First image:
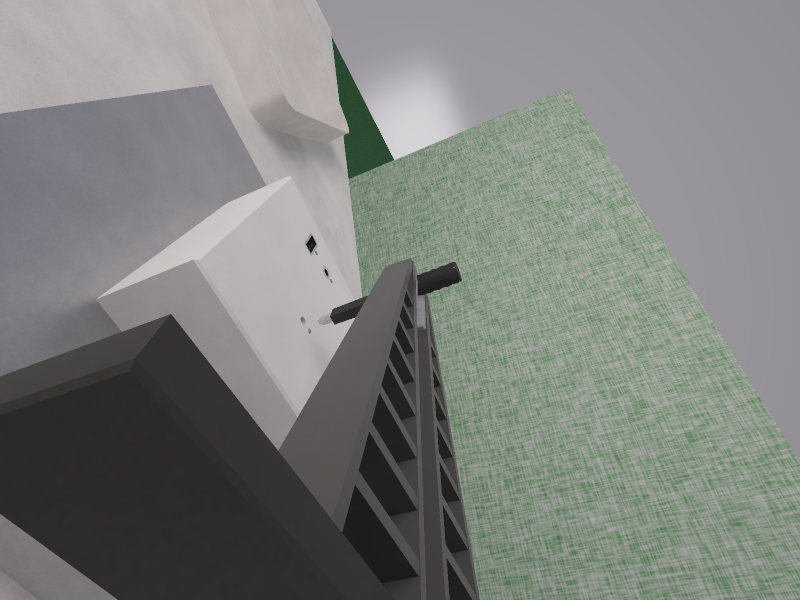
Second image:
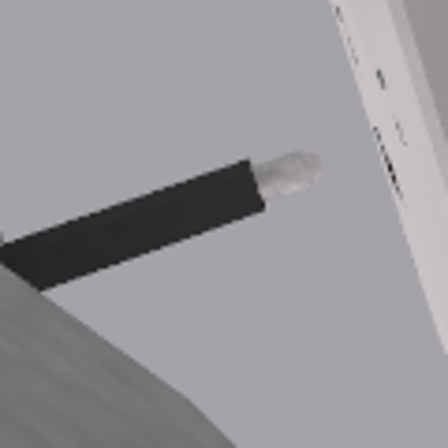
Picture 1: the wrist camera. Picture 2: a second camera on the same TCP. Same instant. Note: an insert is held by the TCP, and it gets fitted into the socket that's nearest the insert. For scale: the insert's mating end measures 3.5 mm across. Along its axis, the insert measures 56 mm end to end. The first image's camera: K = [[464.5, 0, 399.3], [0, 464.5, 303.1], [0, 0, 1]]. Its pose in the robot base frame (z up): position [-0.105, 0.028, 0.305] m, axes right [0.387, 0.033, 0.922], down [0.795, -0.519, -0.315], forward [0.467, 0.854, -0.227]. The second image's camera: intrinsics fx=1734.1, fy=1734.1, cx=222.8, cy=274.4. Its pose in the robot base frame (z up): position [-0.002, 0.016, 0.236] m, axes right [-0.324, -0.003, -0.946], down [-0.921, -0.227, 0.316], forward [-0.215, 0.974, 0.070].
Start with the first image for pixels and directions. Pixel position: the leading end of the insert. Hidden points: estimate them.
(319, 321)

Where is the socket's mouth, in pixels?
(303, 321)

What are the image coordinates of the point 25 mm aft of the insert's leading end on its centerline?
(378, 300)

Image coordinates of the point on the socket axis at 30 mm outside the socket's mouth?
(372, 296)

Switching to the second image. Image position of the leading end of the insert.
(320, 161)

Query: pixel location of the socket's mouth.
(398, 126)

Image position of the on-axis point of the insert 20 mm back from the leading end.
(117, 233)

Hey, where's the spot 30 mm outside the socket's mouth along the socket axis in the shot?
(100, 227)

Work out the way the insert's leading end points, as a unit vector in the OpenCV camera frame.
[0.94, -0.33, -0.07]

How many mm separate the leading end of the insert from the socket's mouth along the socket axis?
8 mm

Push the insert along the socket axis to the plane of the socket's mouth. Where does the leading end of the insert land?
(403, 133)

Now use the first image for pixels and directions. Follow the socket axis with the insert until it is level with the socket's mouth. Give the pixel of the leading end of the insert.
(300, 328)

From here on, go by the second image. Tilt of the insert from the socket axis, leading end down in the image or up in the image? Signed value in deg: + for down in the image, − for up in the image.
-1

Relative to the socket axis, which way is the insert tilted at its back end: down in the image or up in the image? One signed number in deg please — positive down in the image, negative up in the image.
1

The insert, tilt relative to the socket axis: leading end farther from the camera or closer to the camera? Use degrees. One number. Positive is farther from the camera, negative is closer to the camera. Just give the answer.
0

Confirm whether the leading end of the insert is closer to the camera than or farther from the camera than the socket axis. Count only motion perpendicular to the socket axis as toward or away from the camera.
closer

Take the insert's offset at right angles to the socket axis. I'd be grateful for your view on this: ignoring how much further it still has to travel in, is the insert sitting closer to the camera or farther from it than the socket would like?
closer
